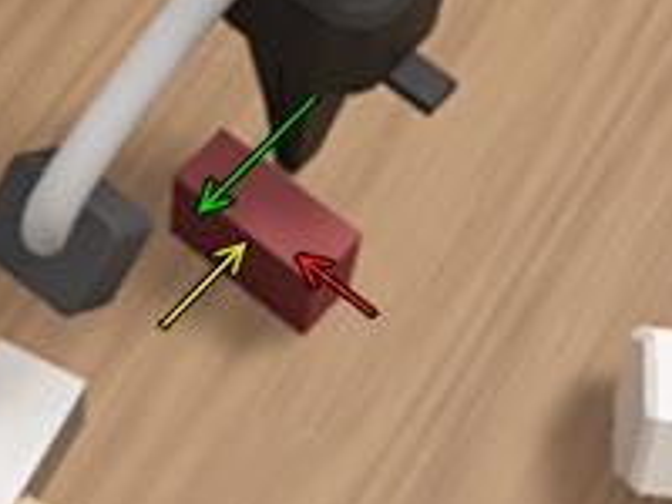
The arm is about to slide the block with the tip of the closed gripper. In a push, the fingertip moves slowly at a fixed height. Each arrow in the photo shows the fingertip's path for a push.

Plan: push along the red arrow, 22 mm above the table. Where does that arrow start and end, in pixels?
From (372, 313) to (301, 258)

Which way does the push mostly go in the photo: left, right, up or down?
left

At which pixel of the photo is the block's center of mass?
(262, 232)

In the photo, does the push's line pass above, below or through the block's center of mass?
Through it

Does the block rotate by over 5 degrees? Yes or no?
No
